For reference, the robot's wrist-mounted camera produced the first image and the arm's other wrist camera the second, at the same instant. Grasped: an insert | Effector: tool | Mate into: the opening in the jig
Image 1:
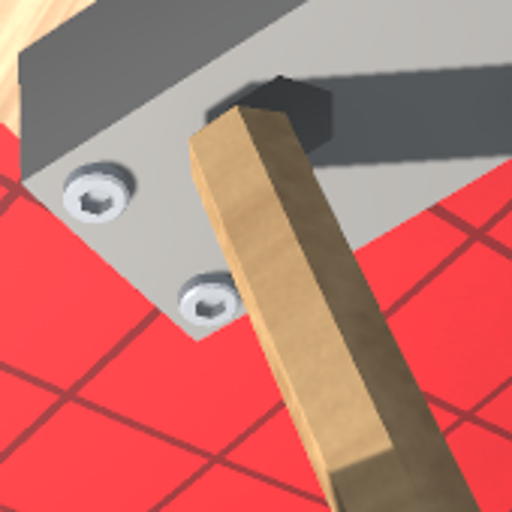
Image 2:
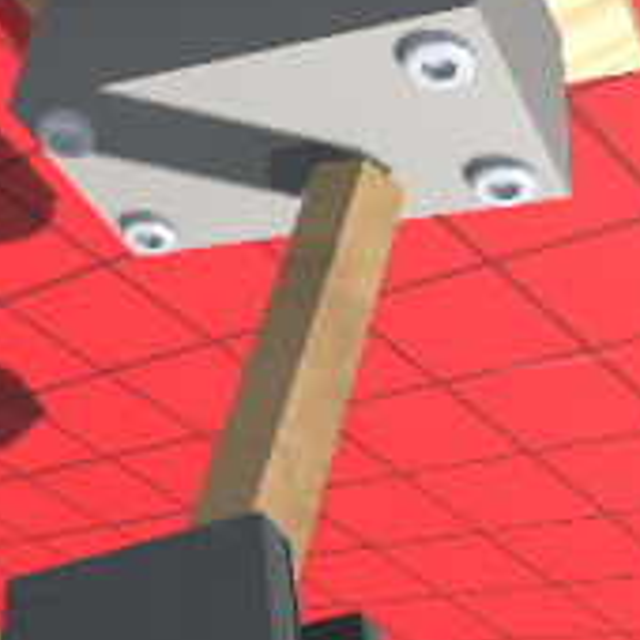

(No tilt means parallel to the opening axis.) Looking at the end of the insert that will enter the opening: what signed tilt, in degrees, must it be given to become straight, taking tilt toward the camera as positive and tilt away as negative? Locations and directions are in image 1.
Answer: -10°
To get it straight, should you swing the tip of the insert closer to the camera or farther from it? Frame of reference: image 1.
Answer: farther
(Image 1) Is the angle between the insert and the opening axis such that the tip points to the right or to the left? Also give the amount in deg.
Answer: 8 degrees left
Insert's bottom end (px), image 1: (236, 141)
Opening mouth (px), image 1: (282, 122)
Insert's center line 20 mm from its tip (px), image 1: (305, 295)
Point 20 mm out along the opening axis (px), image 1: (318, 257)
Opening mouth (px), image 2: (314, 173)
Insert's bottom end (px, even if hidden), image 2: (357, 191)
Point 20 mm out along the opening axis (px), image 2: (296, 328)
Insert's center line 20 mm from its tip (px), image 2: (314, 325)
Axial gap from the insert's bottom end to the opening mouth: 1.7 mm
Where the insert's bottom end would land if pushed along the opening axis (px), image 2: (358, 179)
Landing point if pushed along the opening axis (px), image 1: (234, 130)
